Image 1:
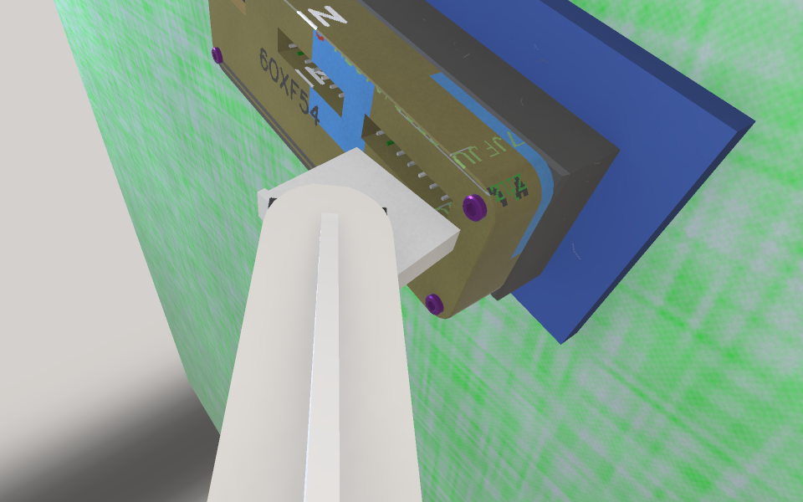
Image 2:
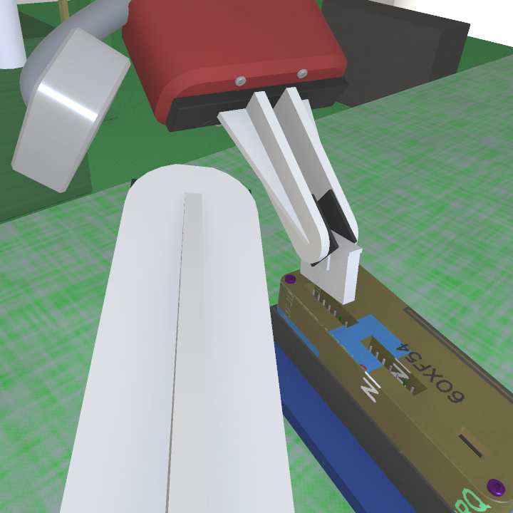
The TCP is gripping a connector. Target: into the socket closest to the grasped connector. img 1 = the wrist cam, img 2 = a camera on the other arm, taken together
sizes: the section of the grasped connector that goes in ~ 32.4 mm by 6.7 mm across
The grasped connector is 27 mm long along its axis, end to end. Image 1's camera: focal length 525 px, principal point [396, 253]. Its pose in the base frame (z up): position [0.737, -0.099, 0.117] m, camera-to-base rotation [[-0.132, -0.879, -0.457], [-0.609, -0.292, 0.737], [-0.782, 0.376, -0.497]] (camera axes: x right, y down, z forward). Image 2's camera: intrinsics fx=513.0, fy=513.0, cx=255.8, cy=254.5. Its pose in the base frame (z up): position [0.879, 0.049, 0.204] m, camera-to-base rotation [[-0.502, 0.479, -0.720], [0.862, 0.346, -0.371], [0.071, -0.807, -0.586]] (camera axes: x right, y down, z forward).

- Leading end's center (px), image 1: [404, 196]
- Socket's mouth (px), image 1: [403, 166]
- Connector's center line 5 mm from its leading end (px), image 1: [388, 205]
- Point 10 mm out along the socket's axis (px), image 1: [368, 179]
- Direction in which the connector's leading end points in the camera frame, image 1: [0.69, -0.47, 0.54]
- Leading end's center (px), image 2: [326, 286]
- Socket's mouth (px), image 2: [330, 303]
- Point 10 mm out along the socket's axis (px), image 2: [333, 286]
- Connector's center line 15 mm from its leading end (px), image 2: [328, 259]
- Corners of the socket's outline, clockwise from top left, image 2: [303, 285], [315, 281], [359, 322], [346, 327]
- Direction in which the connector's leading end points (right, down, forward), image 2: [-0.01, 0.88, 0.48]
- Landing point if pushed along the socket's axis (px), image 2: [324, 293]
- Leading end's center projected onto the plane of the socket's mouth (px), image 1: [419, 190]
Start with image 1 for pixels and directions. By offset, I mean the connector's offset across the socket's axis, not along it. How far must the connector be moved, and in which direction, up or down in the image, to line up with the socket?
6.4 mm up
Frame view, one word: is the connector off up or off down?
down
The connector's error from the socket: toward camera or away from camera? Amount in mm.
Toward camera, 2.6 mm.
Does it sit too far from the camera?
No.
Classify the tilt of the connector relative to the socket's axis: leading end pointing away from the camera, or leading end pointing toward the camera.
Away
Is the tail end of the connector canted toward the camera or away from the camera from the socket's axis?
Toward
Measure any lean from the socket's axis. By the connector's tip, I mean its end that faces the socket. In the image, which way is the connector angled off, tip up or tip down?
Tip up
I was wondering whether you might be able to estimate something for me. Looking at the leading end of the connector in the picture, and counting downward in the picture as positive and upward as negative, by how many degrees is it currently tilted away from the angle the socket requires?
-7°
